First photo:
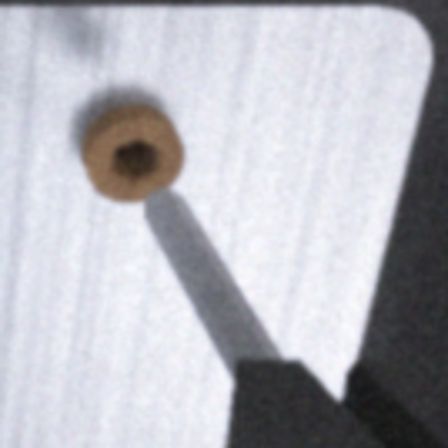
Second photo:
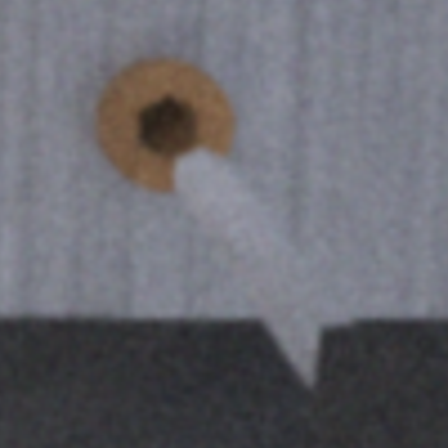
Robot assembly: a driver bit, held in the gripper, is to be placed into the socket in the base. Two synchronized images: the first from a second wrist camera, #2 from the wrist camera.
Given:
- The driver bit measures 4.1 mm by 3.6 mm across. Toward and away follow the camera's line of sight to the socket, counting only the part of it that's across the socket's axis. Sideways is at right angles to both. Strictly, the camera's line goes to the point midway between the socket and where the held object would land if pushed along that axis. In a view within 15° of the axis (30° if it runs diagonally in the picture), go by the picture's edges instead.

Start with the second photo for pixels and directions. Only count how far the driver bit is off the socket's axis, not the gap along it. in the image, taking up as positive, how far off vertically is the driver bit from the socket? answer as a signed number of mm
-1 mm

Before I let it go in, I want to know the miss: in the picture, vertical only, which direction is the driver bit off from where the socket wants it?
Down

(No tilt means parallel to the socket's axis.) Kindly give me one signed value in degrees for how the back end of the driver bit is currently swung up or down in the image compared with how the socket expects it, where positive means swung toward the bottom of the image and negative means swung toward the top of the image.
+8°

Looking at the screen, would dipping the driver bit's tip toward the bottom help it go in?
Yes
